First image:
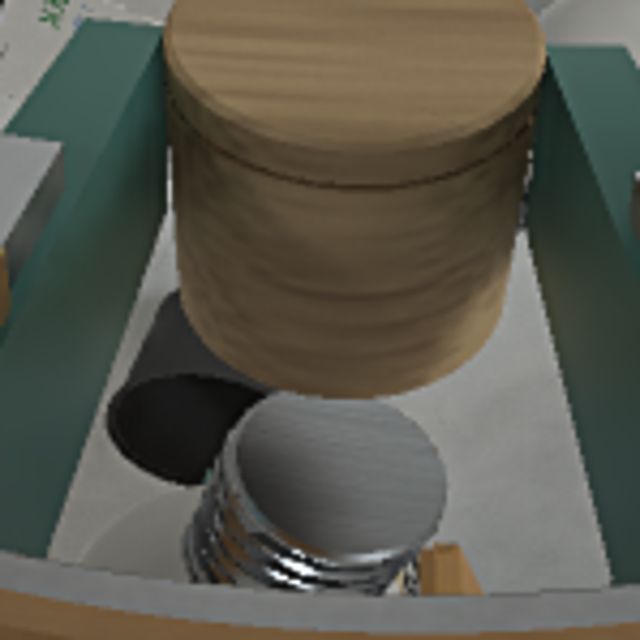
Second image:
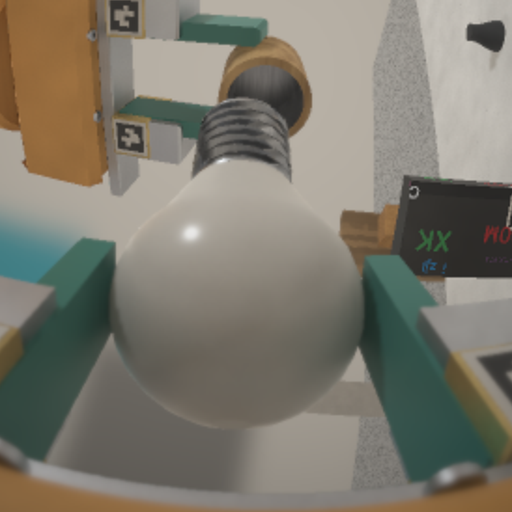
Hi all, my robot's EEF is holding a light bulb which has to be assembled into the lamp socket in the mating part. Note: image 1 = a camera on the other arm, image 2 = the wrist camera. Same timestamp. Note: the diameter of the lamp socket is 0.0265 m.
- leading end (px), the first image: (342, 467)
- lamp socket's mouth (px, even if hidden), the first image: (342, 276)
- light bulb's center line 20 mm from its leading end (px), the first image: (296, 539)
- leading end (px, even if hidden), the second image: (243, 132)
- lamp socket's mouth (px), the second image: (265, 102)
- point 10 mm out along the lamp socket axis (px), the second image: (265, 113)
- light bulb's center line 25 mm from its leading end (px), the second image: (241, 195)
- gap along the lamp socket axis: 26.7 mm
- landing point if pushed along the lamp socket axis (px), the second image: (245, 98)
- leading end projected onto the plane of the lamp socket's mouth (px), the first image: (350, 324)

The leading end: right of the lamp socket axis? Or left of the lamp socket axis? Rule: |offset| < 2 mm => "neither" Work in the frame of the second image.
left

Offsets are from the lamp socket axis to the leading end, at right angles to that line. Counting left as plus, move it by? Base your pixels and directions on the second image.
-6.6 mm

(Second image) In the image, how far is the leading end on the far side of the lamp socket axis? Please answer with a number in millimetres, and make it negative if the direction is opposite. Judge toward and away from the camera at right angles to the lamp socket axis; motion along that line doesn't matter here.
-1.2

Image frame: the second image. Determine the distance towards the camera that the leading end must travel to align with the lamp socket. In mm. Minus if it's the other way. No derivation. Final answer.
-1.2

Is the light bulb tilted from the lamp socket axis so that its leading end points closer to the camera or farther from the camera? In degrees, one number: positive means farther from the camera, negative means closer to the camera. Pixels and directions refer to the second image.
-14.1

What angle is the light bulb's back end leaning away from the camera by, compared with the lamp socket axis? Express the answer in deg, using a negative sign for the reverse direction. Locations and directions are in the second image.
+14.1

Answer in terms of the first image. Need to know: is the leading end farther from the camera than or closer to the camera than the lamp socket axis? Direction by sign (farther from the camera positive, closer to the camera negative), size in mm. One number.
-6.6

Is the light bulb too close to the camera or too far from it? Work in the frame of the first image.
Too close

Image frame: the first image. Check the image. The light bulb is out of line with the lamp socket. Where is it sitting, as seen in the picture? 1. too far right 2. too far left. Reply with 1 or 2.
1

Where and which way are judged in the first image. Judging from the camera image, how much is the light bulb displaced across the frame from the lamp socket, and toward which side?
1.1 mm toward the right
